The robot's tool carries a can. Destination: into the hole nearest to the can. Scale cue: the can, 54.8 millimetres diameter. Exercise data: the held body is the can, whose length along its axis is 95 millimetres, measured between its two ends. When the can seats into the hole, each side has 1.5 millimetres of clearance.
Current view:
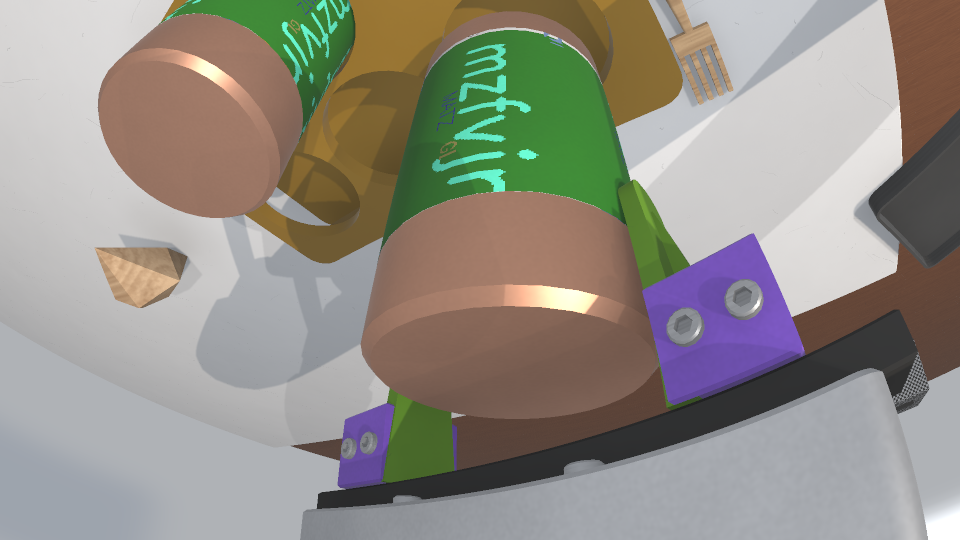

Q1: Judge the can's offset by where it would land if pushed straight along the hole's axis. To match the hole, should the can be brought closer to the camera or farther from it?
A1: Closer
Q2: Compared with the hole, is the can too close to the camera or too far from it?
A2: Too far
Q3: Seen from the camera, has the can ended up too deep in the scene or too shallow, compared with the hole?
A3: Too deep
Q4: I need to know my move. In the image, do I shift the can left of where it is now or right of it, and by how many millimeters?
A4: Right of it, 5.7 mm
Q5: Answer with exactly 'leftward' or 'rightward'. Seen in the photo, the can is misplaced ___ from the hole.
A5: leftward
